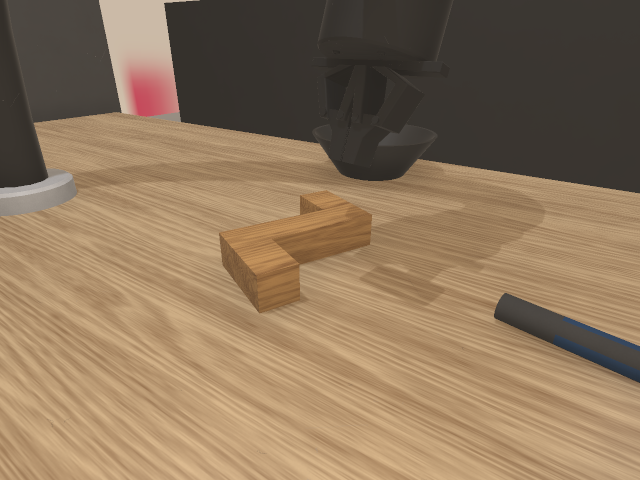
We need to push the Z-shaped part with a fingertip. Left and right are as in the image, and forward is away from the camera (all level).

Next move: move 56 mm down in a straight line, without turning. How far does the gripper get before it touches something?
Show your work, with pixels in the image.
Path of the gripper's tip: [349, 163] to [346, 239]
Height above the table: 72 mm to 15 mm
After 43 mm, a finger hits the Z-shaped part at [347, 220].
Answer: About 43 mm
